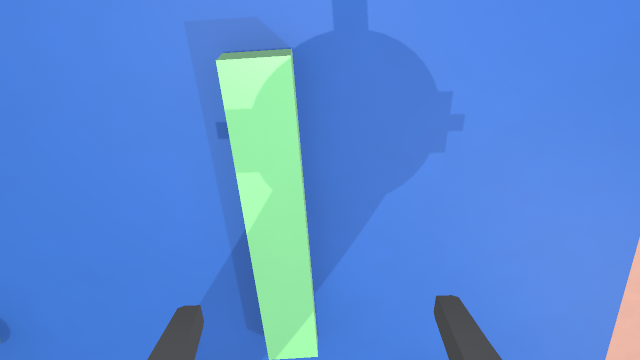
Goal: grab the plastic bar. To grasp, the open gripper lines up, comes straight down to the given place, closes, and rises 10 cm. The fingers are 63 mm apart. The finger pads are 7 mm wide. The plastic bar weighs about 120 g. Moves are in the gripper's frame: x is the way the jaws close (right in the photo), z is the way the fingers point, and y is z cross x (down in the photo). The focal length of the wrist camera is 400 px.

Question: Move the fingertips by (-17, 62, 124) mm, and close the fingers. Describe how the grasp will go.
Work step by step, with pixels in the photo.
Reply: Open fingertips: (237, 232) and (339, 228)
Their height above the table: 10 mm
Way in: clear.
The fingers overlap it by 8 mm from their tips.
Width at the pads: 35 mm
Once gripped, the pads press on it head-on.
Weight: about 120 g
Center of mass: (278, 231), 1 mm horizontally from the middle of where it's gripped
The pads can hold that.
Answer: It's held firmly, and lifts cleanly.
